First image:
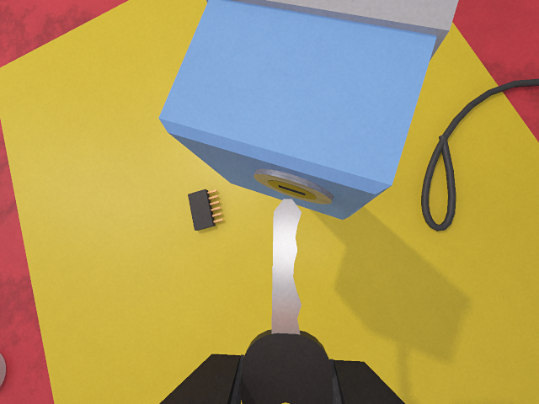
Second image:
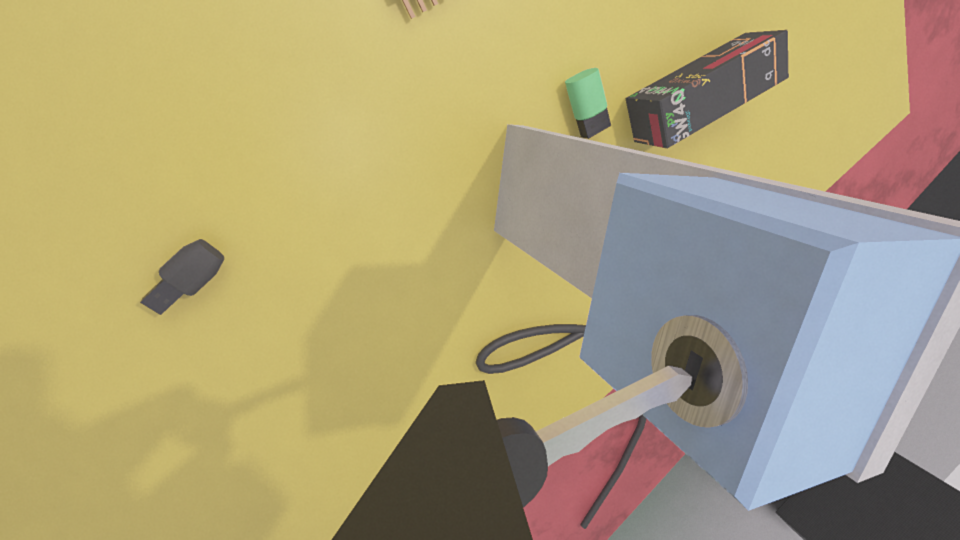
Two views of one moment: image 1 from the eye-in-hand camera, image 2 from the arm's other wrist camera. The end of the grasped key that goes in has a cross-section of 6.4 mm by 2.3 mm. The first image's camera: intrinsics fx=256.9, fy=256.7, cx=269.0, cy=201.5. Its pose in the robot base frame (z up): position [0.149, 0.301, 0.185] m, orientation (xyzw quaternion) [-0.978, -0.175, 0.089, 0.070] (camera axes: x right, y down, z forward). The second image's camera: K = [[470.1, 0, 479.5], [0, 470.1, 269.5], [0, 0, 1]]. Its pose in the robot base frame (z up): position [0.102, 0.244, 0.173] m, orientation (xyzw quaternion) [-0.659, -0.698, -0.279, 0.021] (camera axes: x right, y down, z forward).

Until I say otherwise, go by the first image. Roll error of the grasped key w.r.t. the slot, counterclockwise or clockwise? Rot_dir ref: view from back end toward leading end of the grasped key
clockwise
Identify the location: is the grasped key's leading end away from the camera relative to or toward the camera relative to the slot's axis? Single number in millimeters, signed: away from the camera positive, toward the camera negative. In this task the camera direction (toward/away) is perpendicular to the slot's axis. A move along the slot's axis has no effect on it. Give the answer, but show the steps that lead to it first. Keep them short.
The first image: leading end at x=287, y=199, slot at x=291, y=190
The second image: leading end at x=686, y=376, slot at x=692, y=370
Let g be the gap along the axis, d the offset away from the first image's camera, and s the offset to the right in the first image
s ≈ -0.2 mm
In the first image it looks 2.4 mm out along the axis: 0.98 g + 0.18 d = 2.4
In the second image it looks 0.8 mm across the axis (down is positive): -0.74 d + 0.67 s = 0.8
Solving: g = 2.7 mm, d = -1.3 mm
So: -1.3
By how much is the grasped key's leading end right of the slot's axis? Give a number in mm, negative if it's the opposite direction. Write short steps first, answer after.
Leading end at x=287, y=199, slot at x=291, y=190
Gap along the axis ≈ 2.7 mm
Pushed straight in, it lands at x=291, y=189
Its miss has a component of 0.7 px left
Scale that way ≈ 4.25 px/mm
Offset = 0.7 / 4.25 = 0.2 mm
So: -0.2
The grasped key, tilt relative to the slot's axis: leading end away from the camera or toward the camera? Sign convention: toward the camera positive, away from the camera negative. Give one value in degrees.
-2
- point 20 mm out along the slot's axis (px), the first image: x=263, y=271
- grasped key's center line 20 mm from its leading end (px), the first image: x=287, y=289
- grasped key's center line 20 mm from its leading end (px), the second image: x=588, y=426
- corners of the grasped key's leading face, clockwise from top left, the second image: x=681, y=368, x=691, y=376, x=690, y=384, x=680, y=376
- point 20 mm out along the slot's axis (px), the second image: x=600, y=387
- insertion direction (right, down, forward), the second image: [0.91, -0.04, 0.41]
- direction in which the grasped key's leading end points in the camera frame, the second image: [0.90, -0.34, 0.27]
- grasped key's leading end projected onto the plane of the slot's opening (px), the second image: x=697, y=374
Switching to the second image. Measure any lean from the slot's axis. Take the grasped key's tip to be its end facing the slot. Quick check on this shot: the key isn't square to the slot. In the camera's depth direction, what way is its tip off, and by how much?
Toward the camera, 13°
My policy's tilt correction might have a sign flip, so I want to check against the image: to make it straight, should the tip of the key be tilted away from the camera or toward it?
The tip should be tilted away from the camera.
